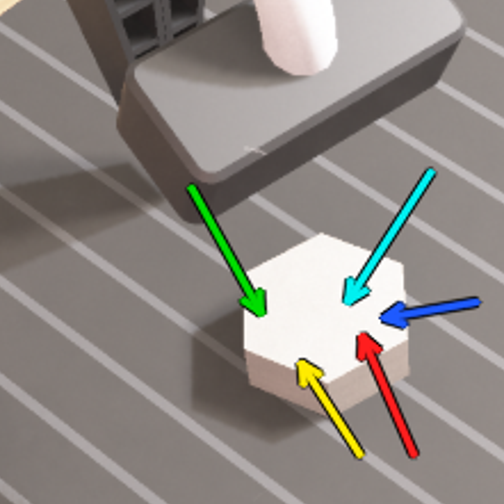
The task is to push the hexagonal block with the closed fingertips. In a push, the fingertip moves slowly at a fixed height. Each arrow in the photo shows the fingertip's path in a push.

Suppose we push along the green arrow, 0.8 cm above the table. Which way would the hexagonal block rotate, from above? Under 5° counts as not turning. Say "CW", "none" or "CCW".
CCW
